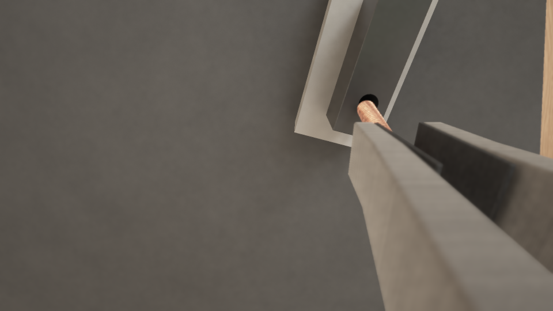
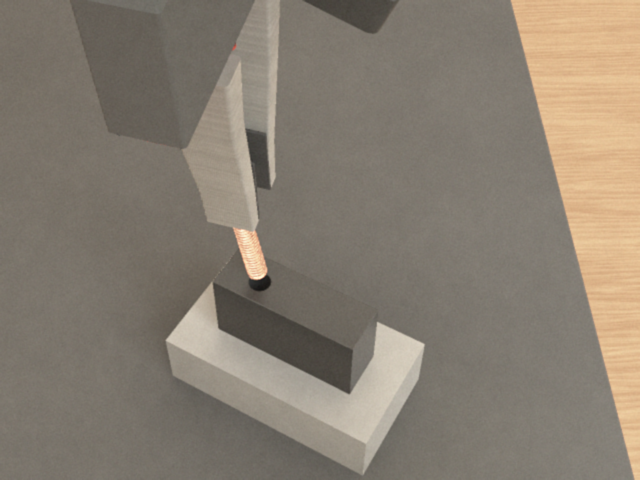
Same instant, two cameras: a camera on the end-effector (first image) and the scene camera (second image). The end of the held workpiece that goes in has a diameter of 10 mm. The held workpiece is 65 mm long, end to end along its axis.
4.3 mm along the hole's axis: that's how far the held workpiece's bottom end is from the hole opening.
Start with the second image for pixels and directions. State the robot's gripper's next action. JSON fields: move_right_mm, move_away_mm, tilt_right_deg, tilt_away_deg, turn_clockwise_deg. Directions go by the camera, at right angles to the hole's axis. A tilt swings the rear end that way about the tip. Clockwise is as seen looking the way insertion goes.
{"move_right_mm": 0.8, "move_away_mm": -2.9, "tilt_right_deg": 9, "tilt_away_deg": -4, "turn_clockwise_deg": 0}
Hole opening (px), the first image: (368, 103)
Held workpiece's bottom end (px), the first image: (365, 108)
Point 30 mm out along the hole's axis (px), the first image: (384, 115)
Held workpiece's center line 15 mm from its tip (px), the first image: (371, 118)
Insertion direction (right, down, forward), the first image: [0.08, -0.37, 0.92]
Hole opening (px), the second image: (259, 282)
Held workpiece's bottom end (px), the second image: (257, 272)
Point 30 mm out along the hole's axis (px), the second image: (257, 245)
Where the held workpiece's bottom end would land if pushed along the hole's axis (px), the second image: (257, 277)
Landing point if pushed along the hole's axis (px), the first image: (363, 106)
